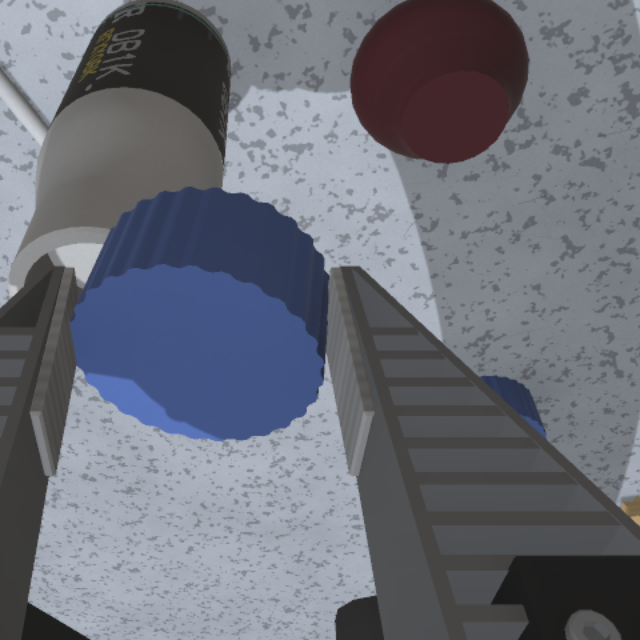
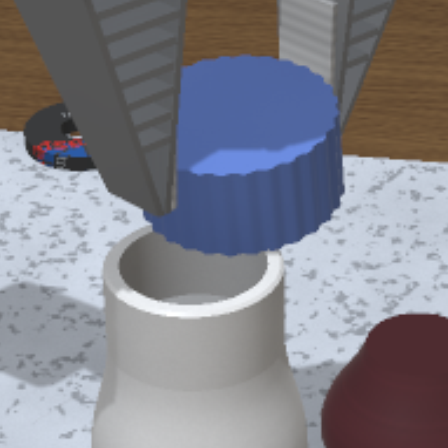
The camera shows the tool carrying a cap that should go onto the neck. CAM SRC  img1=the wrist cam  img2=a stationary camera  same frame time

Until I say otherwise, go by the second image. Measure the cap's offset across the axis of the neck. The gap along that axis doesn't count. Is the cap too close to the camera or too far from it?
Too far

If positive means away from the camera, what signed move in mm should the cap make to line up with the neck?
-22.8 mm

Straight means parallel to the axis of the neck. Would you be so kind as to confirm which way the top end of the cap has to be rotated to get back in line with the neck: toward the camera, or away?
Away

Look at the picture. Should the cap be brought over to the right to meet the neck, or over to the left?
left

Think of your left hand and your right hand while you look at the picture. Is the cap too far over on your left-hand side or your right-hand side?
It's too far over on the right-hand side.

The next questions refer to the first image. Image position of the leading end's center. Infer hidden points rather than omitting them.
(213, 281)

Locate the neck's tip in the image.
(98, 302)

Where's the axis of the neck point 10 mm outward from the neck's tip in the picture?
(89, 338)

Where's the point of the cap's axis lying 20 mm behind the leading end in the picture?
(193, 361)

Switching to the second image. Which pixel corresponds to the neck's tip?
(193, 263)

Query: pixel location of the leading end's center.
(242, 192)

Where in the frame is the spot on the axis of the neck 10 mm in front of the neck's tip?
(191, 221)

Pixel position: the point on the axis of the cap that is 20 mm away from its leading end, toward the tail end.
(233, 114)

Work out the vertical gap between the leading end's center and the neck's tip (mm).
2.8 mm

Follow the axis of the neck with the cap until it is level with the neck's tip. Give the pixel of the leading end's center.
(242, 203)

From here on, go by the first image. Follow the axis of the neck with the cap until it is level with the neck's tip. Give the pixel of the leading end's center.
(214, 272)

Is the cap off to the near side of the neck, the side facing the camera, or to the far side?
near
